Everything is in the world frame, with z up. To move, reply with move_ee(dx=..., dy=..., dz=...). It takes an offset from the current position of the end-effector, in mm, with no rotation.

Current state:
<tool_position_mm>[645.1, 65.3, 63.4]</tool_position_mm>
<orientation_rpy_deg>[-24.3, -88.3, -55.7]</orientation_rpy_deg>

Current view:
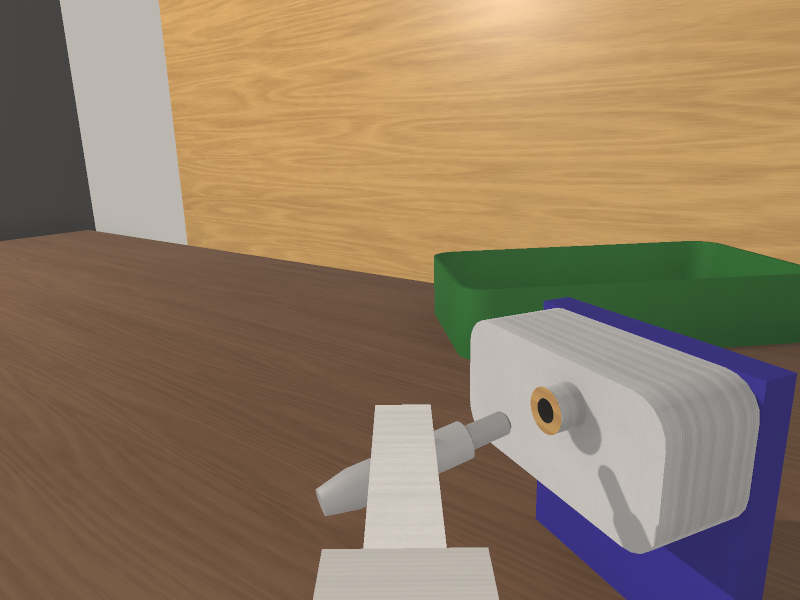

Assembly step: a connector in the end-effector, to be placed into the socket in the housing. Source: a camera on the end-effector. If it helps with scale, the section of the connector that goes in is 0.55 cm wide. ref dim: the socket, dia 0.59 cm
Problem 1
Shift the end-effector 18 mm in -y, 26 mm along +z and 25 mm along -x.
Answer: move_ee(dx=-25.0, dy=-18.0, dz=26.0)
